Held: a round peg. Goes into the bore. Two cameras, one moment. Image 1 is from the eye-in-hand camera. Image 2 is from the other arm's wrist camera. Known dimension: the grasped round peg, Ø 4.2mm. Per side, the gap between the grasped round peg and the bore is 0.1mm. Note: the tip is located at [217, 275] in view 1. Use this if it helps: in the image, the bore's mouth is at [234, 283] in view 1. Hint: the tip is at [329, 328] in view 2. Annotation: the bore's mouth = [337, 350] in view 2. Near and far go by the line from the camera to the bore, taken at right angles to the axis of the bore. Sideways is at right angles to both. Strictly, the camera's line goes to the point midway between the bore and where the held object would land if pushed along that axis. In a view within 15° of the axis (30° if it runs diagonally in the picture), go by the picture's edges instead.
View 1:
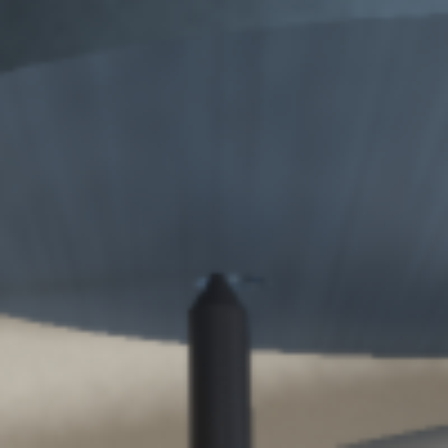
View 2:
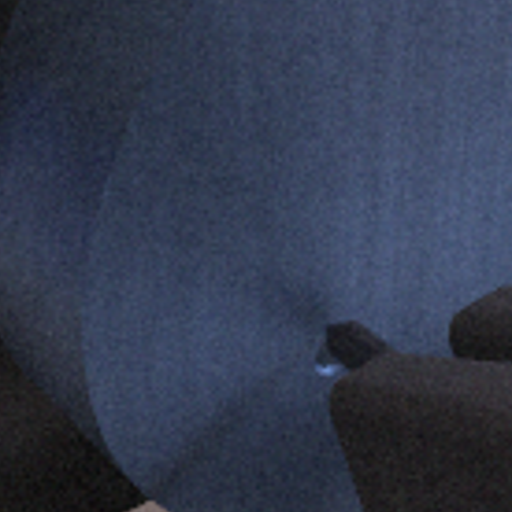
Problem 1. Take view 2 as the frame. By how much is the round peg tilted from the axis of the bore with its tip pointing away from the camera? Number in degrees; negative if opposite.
5
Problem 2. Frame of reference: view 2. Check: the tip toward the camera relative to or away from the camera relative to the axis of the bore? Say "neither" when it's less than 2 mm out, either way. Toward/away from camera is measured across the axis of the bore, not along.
Toward
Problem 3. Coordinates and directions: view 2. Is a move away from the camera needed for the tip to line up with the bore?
Yes
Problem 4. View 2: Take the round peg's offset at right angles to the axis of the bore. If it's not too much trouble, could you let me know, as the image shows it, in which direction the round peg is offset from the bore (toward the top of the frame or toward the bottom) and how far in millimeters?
Toward the top of the frame, 1 mm
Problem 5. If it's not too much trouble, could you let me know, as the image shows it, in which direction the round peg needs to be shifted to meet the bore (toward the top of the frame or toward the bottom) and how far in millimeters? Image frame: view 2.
Toward the bottom of the frame, 1 mm
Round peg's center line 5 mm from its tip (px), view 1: [219, 353]
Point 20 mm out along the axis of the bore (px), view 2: [474, 471]
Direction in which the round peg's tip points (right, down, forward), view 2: [-0.60, -0.48, 0.64]
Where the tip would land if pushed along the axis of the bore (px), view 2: [327, 326]
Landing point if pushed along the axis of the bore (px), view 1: [217, 272]
